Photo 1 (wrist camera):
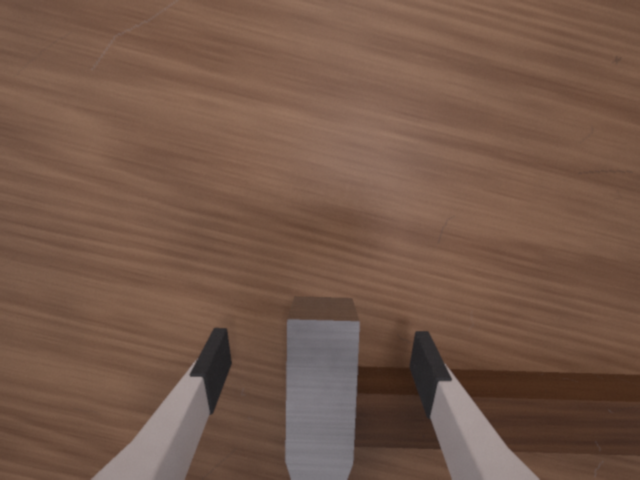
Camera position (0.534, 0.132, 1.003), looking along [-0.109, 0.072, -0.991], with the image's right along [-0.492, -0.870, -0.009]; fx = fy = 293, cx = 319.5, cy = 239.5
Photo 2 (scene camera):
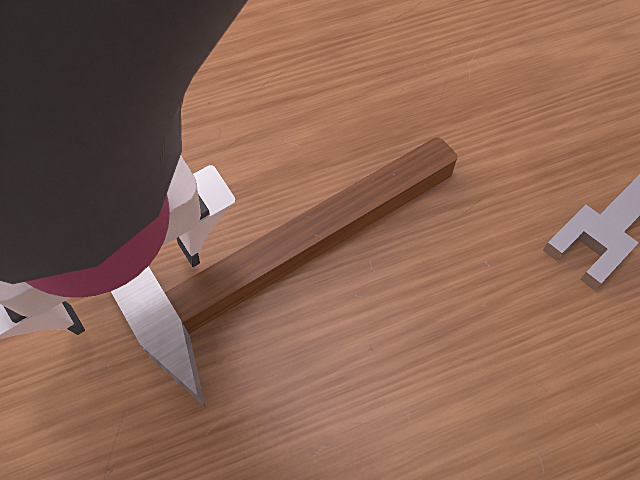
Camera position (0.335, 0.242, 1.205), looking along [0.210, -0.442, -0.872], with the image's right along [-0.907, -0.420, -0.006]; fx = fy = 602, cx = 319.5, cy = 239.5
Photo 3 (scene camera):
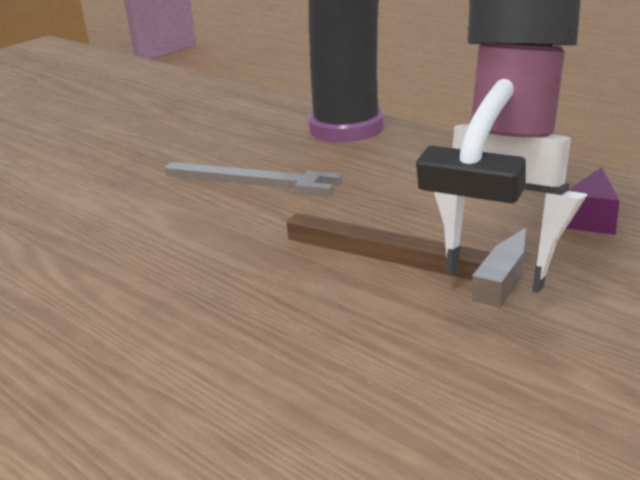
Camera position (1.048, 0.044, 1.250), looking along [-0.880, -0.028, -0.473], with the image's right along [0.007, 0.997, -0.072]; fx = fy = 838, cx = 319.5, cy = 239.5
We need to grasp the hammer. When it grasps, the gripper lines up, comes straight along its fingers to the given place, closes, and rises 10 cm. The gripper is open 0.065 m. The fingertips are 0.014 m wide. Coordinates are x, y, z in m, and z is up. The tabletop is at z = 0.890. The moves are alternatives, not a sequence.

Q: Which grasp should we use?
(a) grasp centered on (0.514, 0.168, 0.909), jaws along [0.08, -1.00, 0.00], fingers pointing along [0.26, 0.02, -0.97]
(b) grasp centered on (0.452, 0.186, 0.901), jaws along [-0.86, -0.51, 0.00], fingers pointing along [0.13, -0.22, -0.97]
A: (b)
